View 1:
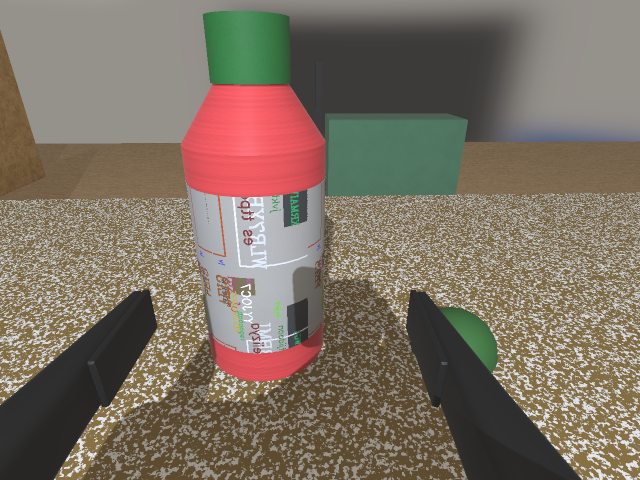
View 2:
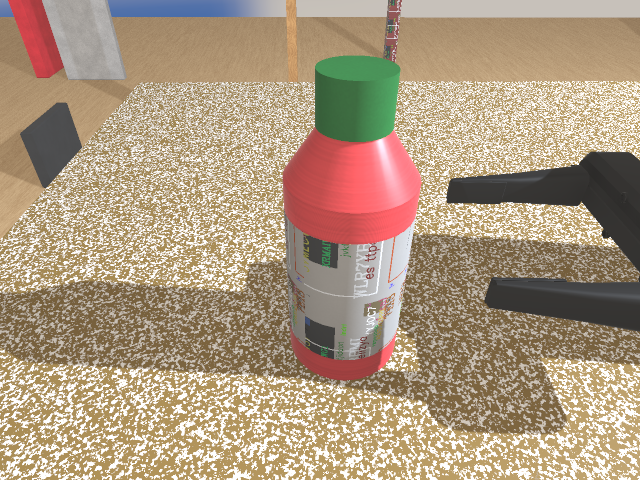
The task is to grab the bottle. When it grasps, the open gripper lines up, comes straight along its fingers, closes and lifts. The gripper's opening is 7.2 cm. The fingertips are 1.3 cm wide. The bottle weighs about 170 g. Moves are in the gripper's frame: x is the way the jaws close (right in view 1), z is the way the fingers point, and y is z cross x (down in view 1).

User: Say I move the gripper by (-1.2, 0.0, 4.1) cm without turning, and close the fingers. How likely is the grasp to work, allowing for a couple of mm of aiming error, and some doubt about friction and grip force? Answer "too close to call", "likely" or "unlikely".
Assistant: too close to call

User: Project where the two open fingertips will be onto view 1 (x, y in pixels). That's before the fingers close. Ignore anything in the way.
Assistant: (164, 246) and (352, 247)

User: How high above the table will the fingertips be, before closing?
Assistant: 5.6 cm
